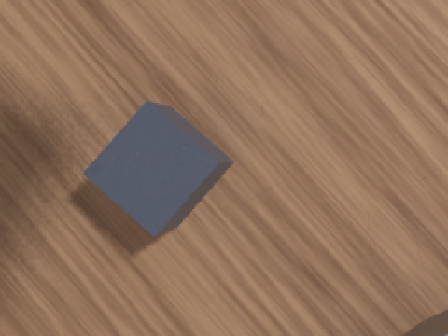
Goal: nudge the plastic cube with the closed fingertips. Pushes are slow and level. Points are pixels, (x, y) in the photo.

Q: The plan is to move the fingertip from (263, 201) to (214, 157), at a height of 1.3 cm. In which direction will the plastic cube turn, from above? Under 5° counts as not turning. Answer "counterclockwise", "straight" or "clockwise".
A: counterclockwise
